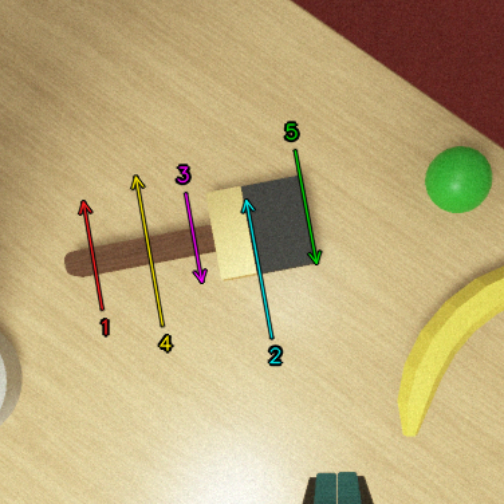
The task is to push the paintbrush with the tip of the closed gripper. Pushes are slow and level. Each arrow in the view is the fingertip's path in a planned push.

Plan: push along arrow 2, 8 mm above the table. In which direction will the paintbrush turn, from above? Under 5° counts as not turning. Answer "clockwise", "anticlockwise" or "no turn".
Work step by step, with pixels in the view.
The push goes from (271, 337) to (246, 200).
In the view, it goes mostly up.
The center of mass is at (221, 236).
The push's line passes right of the center of mass.
Pushing up, right of the center of mass, turns it counterclockwise.
Answer: anticlockwise
